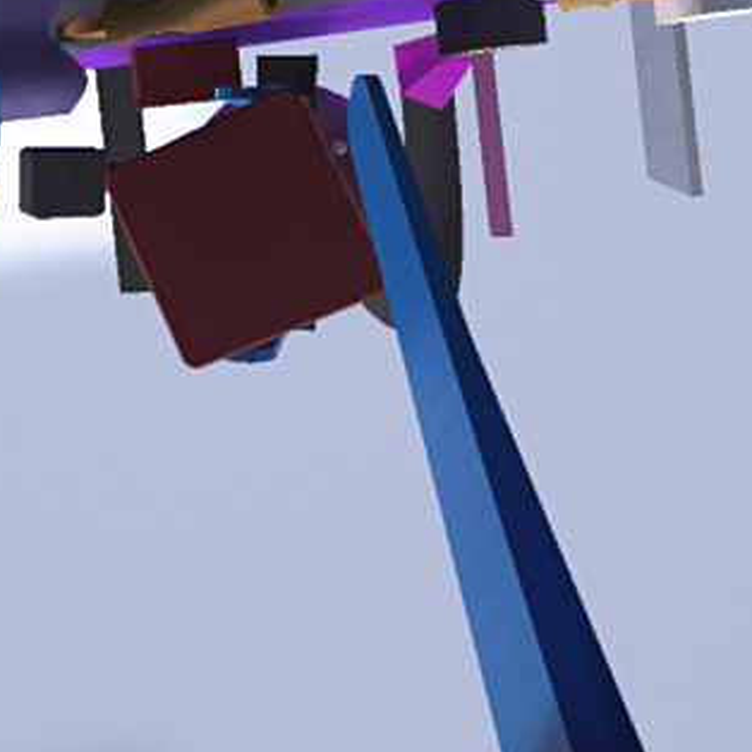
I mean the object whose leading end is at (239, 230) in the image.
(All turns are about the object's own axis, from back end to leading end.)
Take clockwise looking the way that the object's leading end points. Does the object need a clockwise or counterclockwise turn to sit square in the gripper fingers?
Counterclockwise

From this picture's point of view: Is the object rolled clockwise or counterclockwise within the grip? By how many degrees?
26° counterclockwise
